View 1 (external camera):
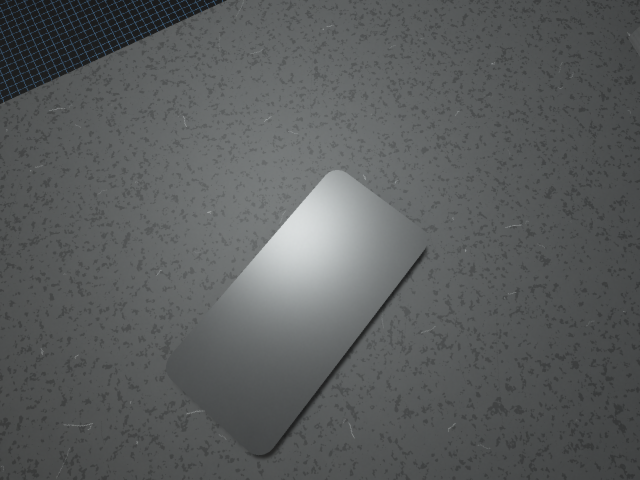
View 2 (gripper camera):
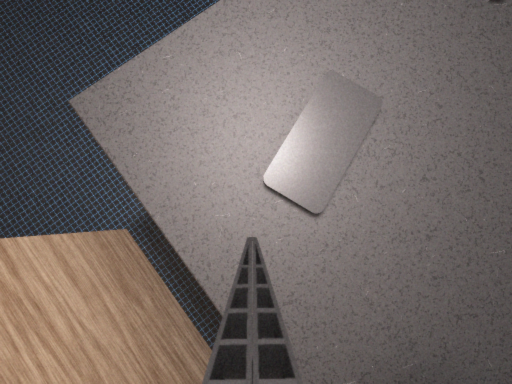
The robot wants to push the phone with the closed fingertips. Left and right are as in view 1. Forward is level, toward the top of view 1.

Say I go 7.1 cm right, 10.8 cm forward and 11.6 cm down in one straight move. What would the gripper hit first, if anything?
The phone
